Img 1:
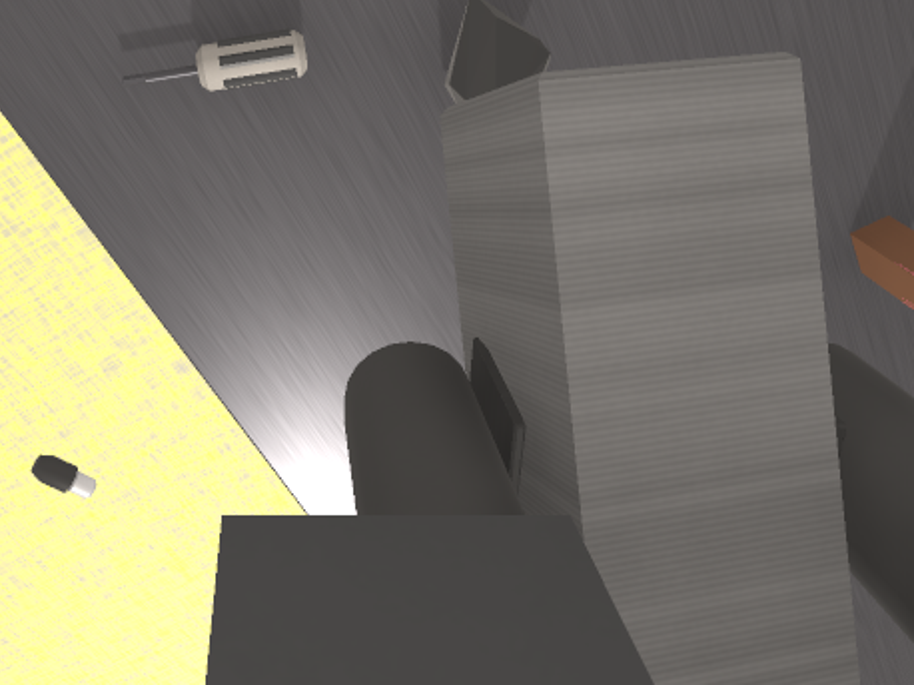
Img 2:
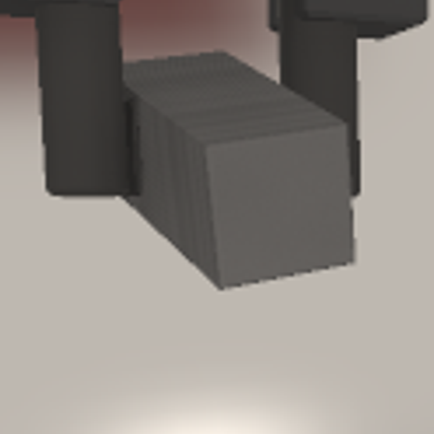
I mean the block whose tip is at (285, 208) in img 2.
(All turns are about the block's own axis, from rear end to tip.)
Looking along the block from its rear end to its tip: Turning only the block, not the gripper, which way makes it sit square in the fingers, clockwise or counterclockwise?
Counterclockwise
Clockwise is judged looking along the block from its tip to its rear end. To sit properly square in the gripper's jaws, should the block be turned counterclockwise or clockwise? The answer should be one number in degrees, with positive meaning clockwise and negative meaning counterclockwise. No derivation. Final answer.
8.2
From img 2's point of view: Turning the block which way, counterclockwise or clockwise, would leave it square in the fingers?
Clockwise
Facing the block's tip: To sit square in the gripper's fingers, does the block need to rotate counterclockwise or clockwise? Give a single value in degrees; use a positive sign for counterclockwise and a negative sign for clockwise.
-8.2
